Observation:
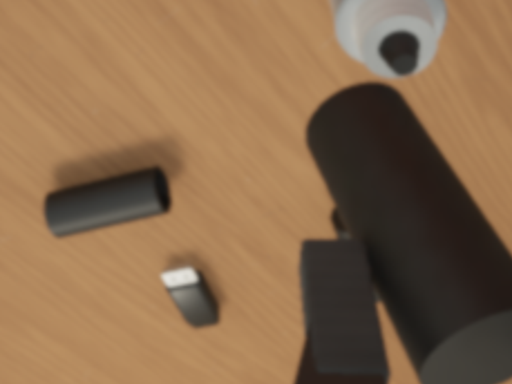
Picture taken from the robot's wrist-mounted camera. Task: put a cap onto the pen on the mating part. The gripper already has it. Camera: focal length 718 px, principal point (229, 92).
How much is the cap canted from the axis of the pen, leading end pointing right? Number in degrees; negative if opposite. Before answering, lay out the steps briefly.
Leading end at (355, 123)
30 mm back along its center line: (430, 253)
If it were straight, that would be at (381, 253)
The difference has a component of 47.2 px right
At about 6.89 px/mm, that's 47.2 / 6.89 = 6.9 mm
Its tail end leans asin(6.9 / 30) = 13° that way, so its leading end points left
=> -13
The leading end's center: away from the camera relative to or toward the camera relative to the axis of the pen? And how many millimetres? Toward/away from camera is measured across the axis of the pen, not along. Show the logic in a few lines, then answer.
Leading end at (355, 123), pen at (404, 65)
Gap along the axis ≈ 4.1 mm
Pushed straight on, it lands at (353, 109)
Its miss has a component of 30.6 px away from the camera
Scale that way ≈ 4.36 px/mm
Offset = 30.6 / 4.36 = 7.0 mm
=> away, 7.0 mm
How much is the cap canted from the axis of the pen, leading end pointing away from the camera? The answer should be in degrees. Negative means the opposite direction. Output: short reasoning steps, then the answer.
If it were straight, the cap would be seen about 40° from end-on
It's seen about 47° from end-on
Its tail end leans 47 - 40 = 7° away from the camera, so its leading end points toward the camera
=> -7
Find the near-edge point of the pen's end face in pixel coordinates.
(402, 55)
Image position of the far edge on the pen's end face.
(406, 75)
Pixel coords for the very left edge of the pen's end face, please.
(391, 68)
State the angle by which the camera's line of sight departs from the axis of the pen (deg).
37°
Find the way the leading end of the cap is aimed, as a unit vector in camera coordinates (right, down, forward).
[-0.24, -0.61, 0.76]
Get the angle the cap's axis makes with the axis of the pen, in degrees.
15°
